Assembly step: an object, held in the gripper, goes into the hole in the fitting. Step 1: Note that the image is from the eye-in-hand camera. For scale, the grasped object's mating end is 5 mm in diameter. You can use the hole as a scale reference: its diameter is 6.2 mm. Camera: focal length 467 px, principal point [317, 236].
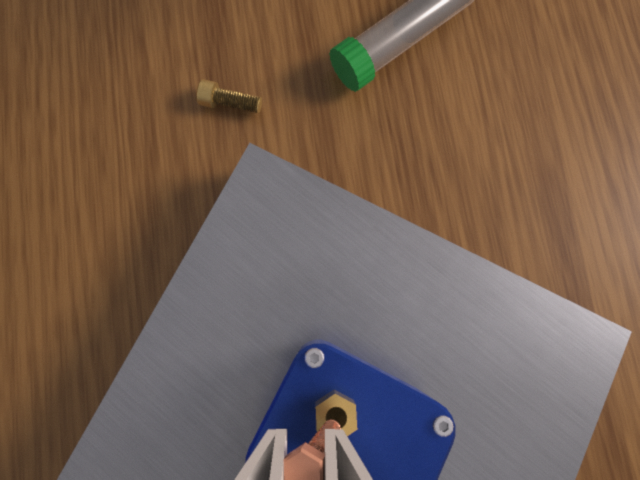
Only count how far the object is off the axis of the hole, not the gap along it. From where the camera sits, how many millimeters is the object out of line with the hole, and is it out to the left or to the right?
1.7 mm, to the left

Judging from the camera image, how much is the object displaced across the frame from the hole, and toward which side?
1.7 mm toward the left

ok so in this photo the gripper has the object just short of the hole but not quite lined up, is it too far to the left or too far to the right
too far to the left

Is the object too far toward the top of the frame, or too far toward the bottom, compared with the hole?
Too far toward the bottom

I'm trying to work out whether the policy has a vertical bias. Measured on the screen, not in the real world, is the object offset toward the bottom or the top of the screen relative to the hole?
Bottom

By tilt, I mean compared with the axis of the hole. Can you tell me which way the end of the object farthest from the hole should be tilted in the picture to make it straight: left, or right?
Right

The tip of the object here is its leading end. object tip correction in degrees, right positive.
-11

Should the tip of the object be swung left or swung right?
It should be swung left.
